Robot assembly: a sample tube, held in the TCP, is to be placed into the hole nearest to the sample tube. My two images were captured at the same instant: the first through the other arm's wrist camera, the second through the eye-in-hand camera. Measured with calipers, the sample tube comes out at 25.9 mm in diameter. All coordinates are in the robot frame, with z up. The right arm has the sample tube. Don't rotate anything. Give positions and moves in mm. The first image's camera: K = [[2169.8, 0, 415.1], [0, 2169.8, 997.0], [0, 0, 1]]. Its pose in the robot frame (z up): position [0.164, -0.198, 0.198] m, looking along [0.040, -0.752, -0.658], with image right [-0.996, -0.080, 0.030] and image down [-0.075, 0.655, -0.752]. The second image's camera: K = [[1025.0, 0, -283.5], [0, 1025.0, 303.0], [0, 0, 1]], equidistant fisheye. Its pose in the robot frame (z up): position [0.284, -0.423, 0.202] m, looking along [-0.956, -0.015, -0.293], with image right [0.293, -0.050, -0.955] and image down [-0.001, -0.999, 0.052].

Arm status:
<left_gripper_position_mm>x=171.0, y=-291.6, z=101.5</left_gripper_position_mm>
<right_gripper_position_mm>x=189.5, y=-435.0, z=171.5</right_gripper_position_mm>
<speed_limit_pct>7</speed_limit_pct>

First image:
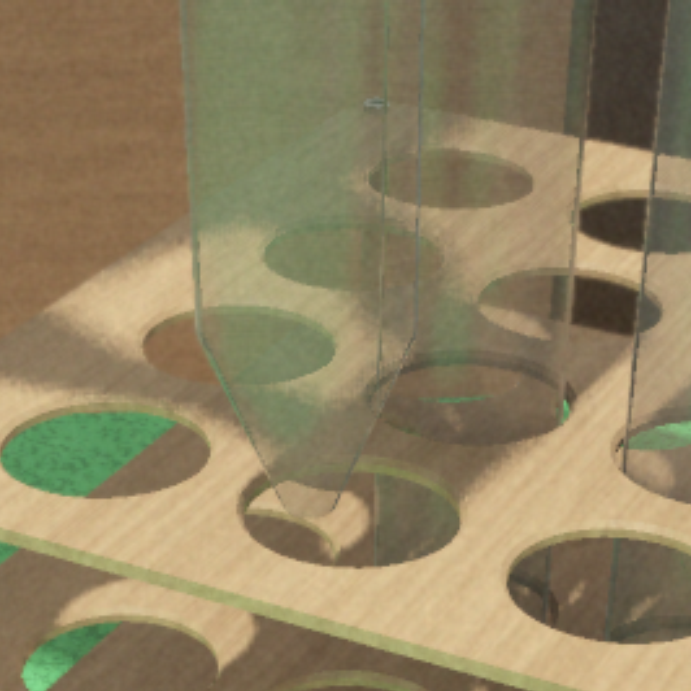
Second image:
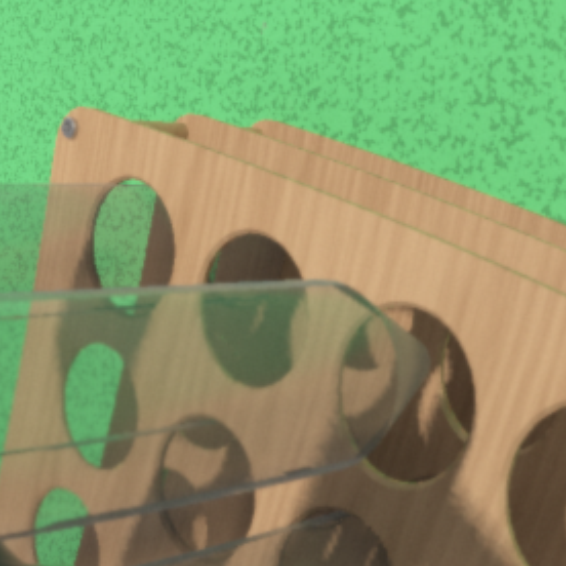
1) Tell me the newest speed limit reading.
7%
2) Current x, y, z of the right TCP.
x=189.5, y=-435.0, z=171.5
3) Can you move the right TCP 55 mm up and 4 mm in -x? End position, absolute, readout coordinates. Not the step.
x=185.5, y=-435.0, z=226.5
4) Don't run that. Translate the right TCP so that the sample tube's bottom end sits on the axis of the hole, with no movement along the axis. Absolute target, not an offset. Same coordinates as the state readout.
x=184.7, y=-440.8, z=171.5
